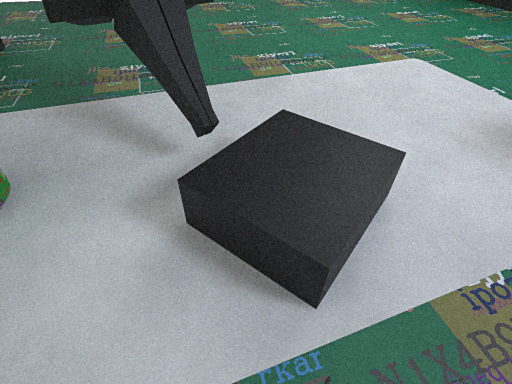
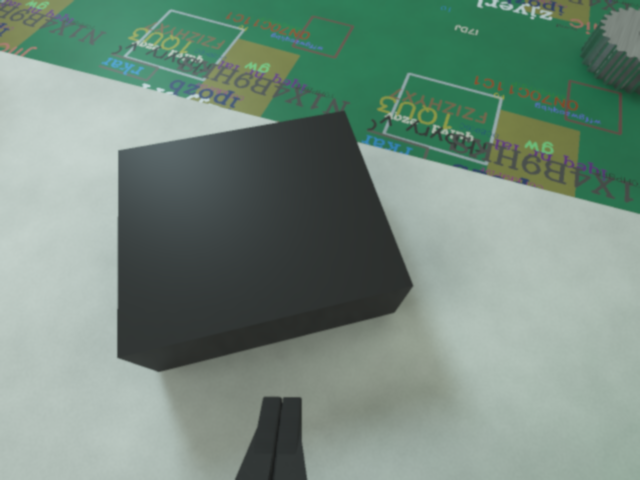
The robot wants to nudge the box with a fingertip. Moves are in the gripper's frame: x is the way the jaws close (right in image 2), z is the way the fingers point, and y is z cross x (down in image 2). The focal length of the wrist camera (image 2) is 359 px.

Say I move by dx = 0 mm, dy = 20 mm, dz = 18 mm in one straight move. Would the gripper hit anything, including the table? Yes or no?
Yes

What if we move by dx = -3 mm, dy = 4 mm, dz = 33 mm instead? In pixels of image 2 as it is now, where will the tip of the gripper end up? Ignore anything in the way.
(284, 359)

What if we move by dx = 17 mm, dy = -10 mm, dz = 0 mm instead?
(338, 395)

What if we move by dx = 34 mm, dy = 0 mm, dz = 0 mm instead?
(391, 421)

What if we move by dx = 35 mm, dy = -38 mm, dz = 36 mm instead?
(384, 263)
